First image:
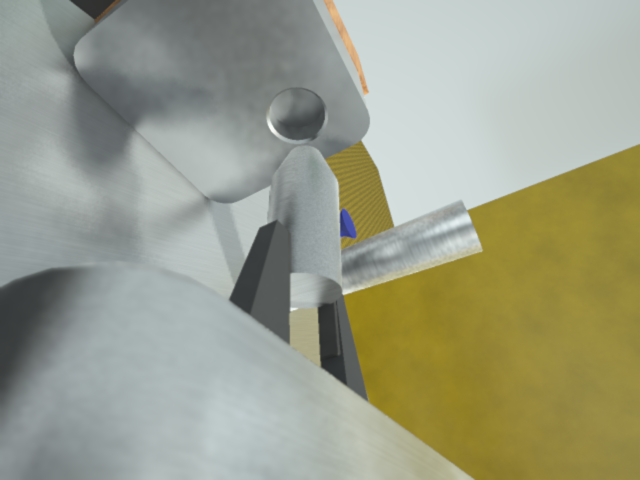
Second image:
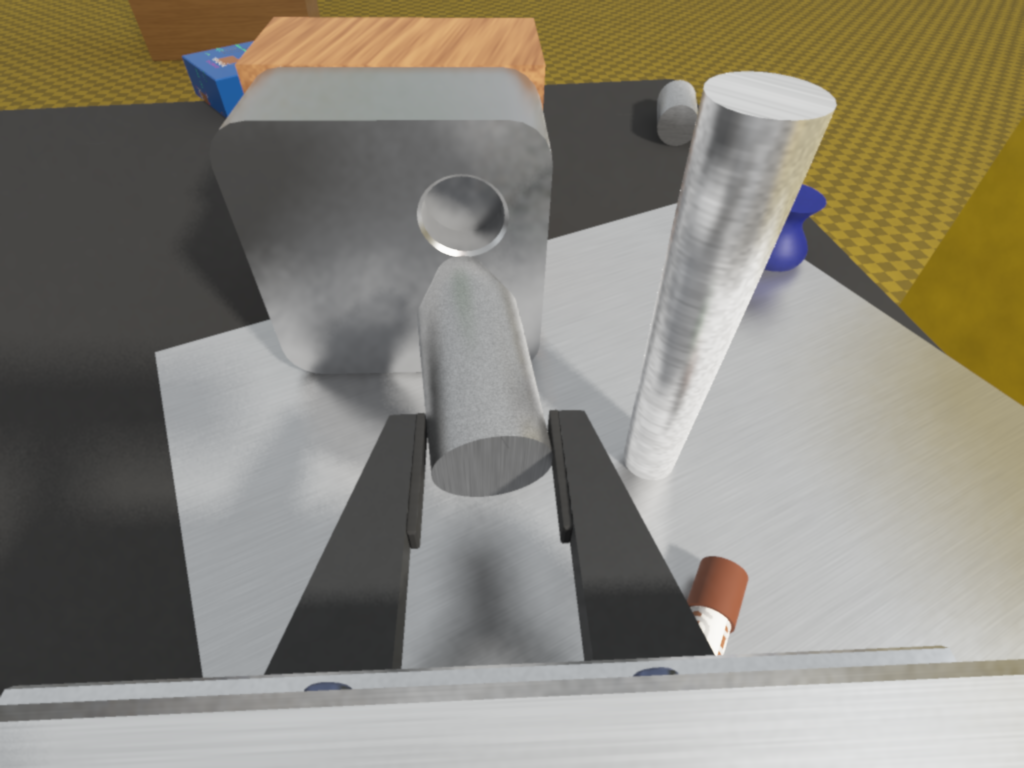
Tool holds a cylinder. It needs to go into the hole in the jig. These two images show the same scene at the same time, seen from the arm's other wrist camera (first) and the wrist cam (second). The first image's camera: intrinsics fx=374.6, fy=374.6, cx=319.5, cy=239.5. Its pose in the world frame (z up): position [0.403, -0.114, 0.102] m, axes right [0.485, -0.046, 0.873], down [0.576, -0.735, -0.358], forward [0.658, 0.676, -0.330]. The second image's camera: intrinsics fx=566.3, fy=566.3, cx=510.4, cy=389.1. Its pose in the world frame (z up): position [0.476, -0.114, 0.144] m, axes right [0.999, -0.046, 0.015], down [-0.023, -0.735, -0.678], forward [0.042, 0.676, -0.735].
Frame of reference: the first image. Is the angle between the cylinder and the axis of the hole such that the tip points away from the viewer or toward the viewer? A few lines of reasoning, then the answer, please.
Tip at (305, 158)
50 mm back along its center line: (301, 286)
If it were straight, that would be at (308, 270)
The difference has a component of 18.1 px away from the viewer
At about 2.23 px/mm, that's 18.1 / 2.23 = 8.1 mm
Its back end leans asin(8.1 / 50) = 9° that way, so its tip points toward the viewer
Answer: Toward
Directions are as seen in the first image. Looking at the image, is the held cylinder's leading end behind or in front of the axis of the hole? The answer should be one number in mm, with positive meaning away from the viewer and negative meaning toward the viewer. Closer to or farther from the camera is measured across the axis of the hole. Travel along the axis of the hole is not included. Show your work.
The first image: tip at (305, 158), hole at (297, 117)
The second image: tip at (461, 275), hole at (463, 217)
Let g be the gap along the axis, d the offset away from the first image's camera, and s the offset to the right in the first image
s ≈ 2.7 mm
In the first image it looks 13.6 mm out along the axis: 0.49 g + 0.87 d - 0.01 s = 13.6
In the second image it looks -0.2 mm across the axis (right is positive): 0.9 d + 0.44 s = -0.2
Solving: g = 30.5 mm, d = -1.5 mm
Answer: -1.5
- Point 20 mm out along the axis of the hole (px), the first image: (297, 144)
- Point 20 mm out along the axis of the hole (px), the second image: (462, 259)
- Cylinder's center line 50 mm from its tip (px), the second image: (491, 460)
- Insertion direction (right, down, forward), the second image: [-0.05, -0.74, 0.68]
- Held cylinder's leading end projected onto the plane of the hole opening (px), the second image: (462, 207)
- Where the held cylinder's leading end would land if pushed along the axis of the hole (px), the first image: (303, 113)
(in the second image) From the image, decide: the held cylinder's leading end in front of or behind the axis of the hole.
In front
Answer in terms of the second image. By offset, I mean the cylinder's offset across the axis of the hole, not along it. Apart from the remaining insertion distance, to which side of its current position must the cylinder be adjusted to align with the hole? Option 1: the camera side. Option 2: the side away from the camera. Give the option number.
2
